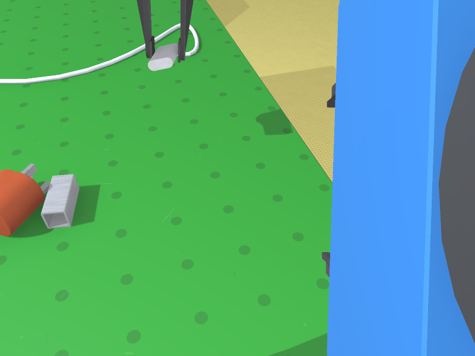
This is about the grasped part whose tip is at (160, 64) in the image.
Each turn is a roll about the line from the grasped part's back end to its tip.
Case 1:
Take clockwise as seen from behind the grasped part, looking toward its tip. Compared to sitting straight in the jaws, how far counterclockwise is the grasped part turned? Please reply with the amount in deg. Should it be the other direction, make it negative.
-17
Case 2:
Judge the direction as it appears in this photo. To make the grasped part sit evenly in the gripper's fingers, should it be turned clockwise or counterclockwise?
clockwise
